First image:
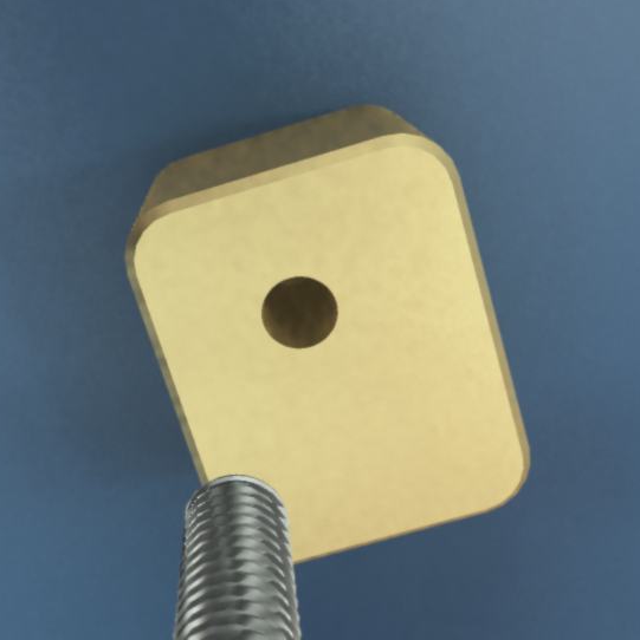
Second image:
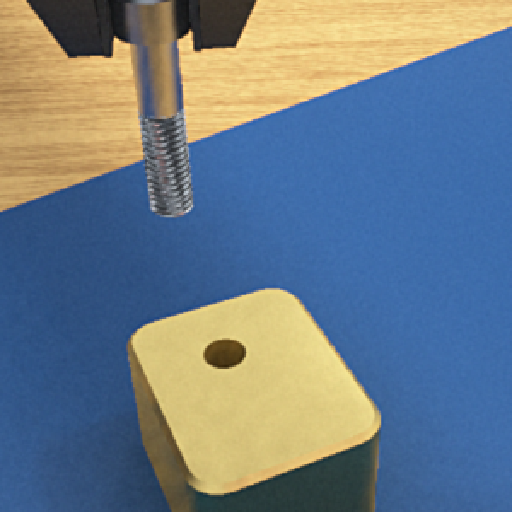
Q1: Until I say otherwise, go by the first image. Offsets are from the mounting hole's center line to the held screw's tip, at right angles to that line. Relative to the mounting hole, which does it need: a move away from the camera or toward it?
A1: toward

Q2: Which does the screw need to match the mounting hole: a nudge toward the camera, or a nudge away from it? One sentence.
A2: It needs a nudge toward the camera.

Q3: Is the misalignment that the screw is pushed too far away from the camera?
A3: Yes

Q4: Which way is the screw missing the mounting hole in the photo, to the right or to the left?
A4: It's missing it to the left.
